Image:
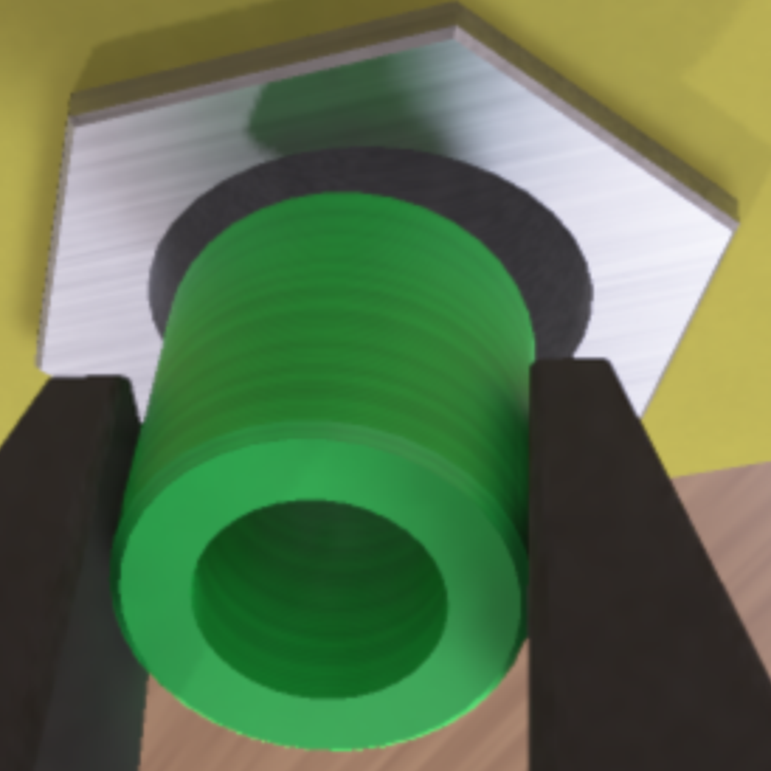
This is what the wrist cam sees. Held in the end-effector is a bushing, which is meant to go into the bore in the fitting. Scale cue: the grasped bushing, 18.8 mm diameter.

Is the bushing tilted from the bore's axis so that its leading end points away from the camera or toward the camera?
away
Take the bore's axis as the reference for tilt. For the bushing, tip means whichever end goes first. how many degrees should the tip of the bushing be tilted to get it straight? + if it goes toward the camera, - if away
+17°
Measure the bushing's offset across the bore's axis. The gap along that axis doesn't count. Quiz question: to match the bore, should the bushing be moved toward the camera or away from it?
Away from it
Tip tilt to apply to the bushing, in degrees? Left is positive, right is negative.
+3°
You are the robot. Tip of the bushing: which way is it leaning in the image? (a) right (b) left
a
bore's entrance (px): (369, 304)
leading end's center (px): (349, 354)
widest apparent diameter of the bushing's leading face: 367 px
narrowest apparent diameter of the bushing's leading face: 306 px
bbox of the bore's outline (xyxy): [147, 147, 591, 438]
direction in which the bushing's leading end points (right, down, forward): [0.09, -0.59, 0.80]
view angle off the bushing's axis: 33 degrees
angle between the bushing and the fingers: 11 degrees
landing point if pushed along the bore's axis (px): (352, 273)
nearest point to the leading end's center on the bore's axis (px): (366, 384)
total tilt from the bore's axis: 17 degrees
